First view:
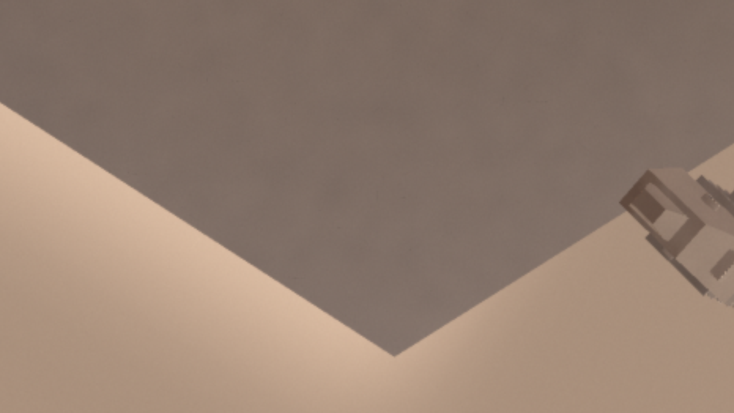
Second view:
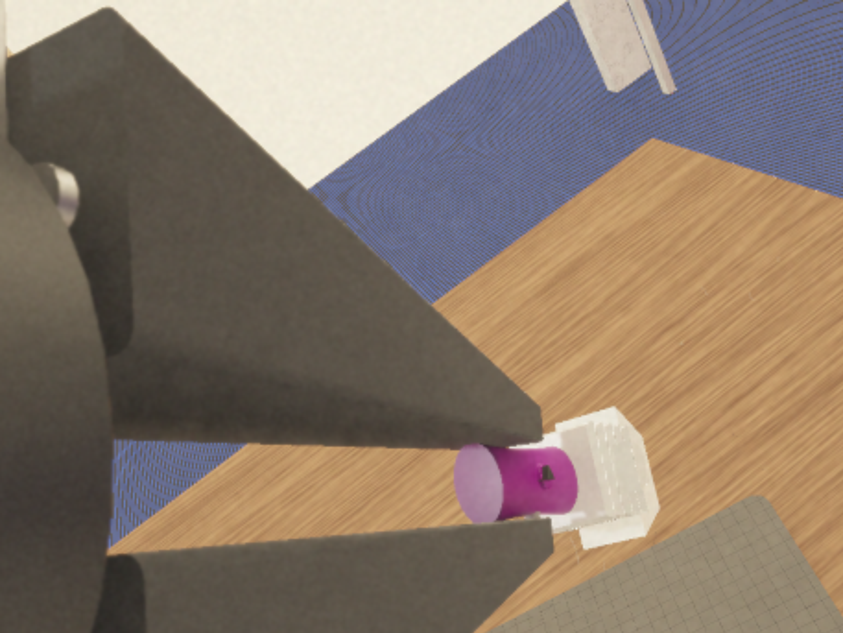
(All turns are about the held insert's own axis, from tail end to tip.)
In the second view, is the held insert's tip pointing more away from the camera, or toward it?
away
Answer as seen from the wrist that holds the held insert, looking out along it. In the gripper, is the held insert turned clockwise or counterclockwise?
counterclockwise
